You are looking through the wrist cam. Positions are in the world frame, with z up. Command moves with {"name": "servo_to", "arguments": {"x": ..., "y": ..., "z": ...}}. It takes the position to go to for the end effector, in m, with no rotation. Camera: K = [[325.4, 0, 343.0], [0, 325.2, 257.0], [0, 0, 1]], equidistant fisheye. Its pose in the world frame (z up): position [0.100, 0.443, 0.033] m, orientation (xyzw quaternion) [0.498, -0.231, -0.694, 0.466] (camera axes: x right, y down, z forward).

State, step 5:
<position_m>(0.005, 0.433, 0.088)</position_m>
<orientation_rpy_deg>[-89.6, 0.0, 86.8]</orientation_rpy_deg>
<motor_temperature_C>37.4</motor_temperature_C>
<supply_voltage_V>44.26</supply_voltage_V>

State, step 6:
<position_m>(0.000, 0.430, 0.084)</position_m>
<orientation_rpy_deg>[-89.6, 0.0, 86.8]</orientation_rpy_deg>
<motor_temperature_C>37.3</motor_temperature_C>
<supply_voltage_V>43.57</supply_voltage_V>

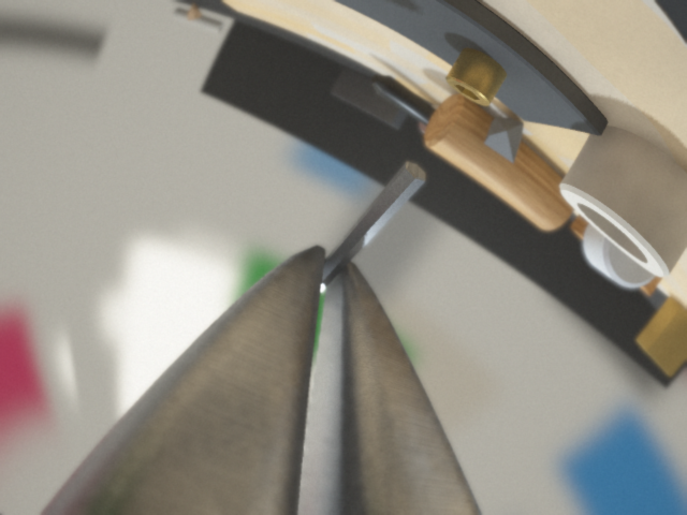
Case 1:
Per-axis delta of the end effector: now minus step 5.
(-0.005, -0.003, -0.004)

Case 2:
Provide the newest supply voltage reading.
43.57 V

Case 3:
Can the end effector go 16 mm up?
{"name": "servo_to", "arguments": {"x": 0.000, "y": 0.430, "z": 0.100}}

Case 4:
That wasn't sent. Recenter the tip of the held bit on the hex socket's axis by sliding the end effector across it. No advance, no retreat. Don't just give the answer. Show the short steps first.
Now at (0.000, 0.430, 0.084)
Move by (-0.001, -0.001, 0.000)
x: 0.000 - 0.001 = -0.001
y: 0.430 - 0.001 = 0.429
z: 0.084 + 0.000 = 0.084
So: {"name": "servo_to", "arguments": {"x": -0.001, "y": 0.429, "z": 0.084}}
